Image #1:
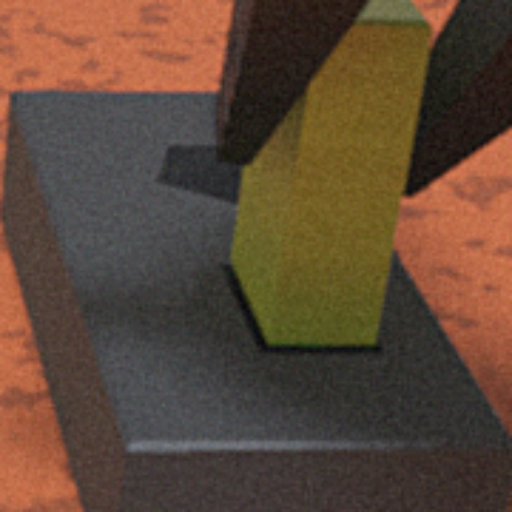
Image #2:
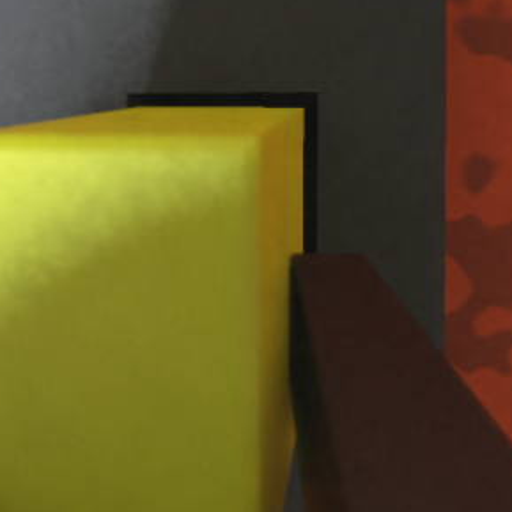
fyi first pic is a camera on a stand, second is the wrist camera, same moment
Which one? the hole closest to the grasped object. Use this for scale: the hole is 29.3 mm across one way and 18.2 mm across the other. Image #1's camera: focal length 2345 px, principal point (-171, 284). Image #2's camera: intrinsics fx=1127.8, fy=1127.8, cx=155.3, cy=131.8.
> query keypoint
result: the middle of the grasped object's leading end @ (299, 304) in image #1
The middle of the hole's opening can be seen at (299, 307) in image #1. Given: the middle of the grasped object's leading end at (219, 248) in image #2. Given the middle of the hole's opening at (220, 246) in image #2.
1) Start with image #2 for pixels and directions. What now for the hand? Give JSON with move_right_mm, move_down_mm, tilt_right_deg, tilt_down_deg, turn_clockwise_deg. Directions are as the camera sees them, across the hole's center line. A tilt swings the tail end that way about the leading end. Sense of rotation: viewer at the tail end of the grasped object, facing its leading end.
{"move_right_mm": 0.0, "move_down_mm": -0.1, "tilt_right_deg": -1, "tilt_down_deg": -1, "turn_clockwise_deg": 0}
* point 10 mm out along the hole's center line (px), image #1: (307, 247)
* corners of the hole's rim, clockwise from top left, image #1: (219, 264), (335, 264), (385, 353), (260, 353)
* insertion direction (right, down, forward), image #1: [-0.03, 0.89, 0.45]
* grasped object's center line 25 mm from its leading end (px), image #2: (179, 300)
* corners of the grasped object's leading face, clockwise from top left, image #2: (145, 114), (295, 115), (295, 383), (146, 376)
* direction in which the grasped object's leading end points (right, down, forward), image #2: [0.17, -0.05, 0.98]
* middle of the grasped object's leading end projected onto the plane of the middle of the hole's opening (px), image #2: (220, 247)
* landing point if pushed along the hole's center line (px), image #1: (299, 307)
